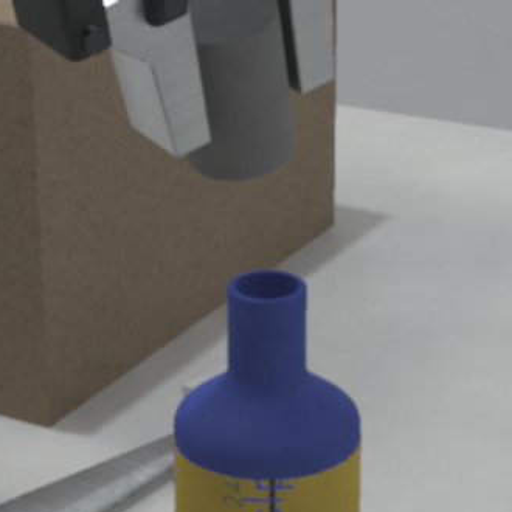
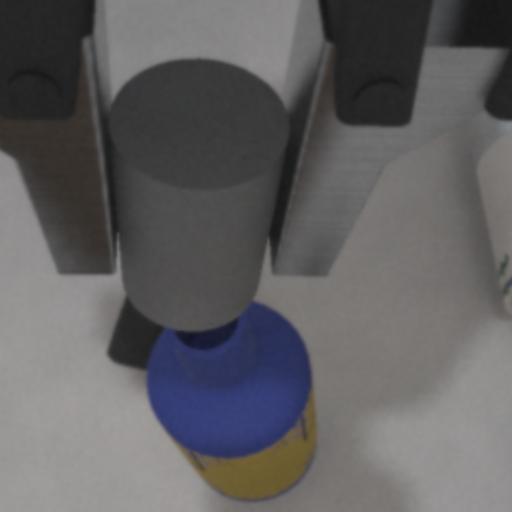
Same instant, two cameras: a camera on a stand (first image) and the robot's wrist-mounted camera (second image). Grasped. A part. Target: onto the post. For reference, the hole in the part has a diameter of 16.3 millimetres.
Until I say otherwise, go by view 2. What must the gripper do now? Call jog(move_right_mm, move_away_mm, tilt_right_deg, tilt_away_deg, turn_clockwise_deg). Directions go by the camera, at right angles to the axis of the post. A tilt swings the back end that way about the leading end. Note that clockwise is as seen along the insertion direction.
jog(-0.5, 5.1, -14, -3, 0)

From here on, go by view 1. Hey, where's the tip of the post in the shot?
(266, 285)

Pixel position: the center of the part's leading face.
(241, 150)

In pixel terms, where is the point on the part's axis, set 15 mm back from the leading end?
(230, 77)

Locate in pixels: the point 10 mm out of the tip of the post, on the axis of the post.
(266, 233)

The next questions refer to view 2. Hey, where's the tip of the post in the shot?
(205, 318)

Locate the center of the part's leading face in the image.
(190, 273)

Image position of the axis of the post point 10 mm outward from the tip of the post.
(194, 292)

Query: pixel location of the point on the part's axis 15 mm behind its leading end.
(195, 200)

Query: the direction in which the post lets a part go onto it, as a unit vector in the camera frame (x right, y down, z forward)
[0.17, 0.35, 0.92]

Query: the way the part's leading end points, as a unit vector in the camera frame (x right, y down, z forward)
[-0.05, 0.46, 0.89]

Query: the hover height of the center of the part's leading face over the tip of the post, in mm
24.7

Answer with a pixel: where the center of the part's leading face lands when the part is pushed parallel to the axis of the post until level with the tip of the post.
(217, 342)

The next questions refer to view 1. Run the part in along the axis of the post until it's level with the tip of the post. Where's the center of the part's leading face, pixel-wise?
(242, 279)

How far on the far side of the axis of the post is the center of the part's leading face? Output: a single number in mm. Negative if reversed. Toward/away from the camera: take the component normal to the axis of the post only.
2.7
